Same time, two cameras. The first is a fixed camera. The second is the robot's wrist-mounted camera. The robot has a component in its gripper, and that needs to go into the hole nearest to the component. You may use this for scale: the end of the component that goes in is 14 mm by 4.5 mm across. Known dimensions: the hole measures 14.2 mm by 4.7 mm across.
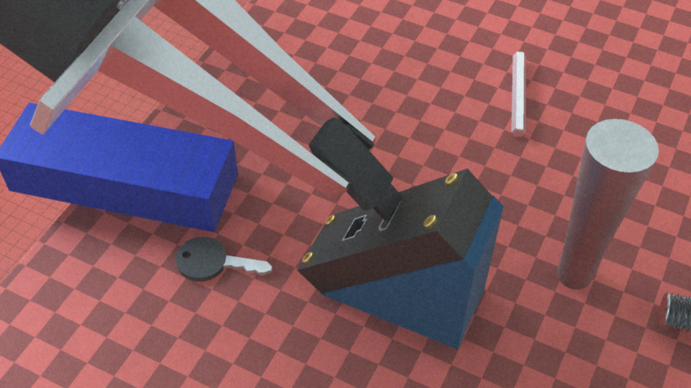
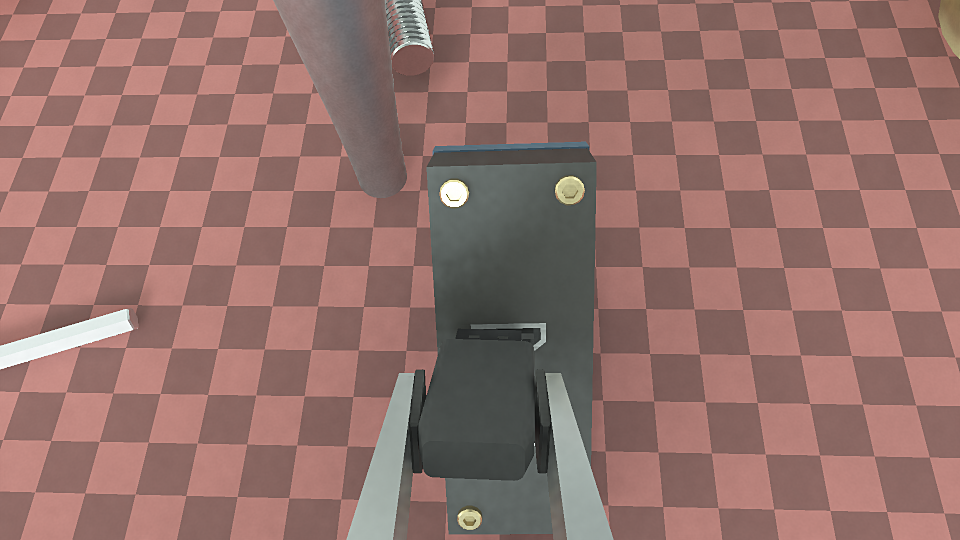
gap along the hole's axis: 0.4 mm
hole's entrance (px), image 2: (508, 338)
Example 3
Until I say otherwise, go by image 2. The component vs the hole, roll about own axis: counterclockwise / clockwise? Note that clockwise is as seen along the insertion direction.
clockwise
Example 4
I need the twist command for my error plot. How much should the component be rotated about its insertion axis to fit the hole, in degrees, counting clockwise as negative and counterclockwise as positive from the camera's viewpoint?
2.0°
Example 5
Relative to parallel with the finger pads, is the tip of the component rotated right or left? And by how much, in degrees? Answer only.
right, 3.9°
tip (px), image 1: (392, 209)
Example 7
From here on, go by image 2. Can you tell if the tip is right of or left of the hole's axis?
left
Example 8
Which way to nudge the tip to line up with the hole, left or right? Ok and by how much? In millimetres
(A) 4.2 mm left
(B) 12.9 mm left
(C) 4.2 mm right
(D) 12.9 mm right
C
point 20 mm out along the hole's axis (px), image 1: (358, 185)
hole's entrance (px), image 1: (388, 216)
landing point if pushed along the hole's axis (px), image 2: (489, 337)
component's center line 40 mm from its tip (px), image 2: (476, 438)
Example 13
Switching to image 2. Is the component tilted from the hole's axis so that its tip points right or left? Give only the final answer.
right
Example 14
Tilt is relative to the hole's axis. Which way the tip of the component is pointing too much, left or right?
It points too much to the right.
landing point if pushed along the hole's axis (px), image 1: (393, 209)
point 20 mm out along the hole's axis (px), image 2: (509, 381)
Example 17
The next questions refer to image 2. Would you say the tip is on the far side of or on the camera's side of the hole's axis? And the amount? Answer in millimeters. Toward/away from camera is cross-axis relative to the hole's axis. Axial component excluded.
0.0 mm
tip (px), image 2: (489, 338)
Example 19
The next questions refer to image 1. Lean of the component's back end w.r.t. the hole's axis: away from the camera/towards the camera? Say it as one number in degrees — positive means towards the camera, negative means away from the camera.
-1.3
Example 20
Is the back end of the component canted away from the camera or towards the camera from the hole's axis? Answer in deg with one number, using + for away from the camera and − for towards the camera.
1.3
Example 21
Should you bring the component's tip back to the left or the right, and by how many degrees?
The right, 1.5°
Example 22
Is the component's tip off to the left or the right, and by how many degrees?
The left, 1.5°
